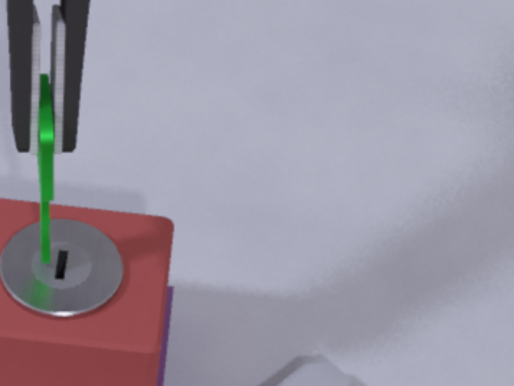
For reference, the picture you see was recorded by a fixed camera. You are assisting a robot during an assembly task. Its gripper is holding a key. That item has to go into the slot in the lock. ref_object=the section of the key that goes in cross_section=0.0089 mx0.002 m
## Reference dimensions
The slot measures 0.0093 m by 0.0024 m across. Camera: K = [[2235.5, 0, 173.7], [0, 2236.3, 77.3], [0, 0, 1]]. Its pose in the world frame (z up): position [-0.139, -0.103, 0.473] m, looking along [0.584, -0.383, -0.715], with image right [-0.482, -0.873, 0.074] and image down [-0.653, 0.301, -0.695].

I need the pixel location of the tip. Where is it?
(45, 259)
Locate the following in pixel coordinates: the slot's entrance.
(61, 264)
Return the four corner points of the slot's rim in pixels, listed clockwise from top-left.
(58, 249), (68, 251), (64, 280), (54, 279)
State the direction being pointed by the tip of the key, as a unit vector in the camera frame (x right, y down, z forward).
[-0.03, 0.76, 0.64]
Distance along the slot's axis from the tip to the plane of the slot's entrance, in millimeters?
1.2 mm
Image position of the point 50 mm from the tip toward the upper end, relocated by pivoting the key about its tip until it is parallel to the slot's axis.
(52, 121)
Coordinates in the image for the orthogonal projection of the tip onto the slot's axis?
(61, 261)
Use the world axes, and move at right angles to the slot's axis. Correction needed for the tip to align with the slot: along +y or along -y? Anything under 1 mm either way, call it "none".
-y
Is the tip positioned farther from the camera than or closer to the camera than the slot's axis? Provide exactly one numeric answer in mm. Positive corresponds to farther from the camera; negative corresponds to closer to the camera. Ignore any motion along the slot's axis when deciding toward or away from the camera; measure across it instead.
0.3
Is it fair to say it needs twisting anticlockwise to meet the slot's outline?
No
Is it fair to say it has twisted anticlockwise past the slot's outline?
Yes
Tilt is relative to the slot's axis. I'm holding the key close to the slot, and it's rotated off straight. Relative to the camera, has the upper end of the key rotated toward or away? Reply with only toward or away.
away
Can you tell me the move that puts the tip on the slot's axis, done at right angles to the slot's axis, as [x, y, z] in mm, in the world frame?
[-2.2, -3.3, 0.0]
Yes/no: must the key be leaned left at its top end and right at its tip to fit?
no
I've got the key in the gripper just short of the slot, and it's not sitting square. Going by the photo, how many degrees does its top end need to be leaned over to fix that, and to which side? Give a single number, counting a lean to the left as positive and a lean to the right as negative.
-2.5°
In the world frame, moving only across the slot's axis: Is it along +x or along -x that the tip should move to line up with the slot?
-x
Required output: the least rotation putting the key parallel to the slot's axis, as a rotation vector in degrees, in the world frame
[-1, -6, 0]
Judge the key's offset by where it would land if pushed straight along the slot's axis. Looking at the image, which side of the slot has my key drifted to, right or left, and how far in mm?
Left, 4.0 mm
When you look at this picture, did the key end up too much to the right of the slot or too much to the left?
left
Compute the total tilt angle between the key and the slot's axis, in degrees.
6.2 deg
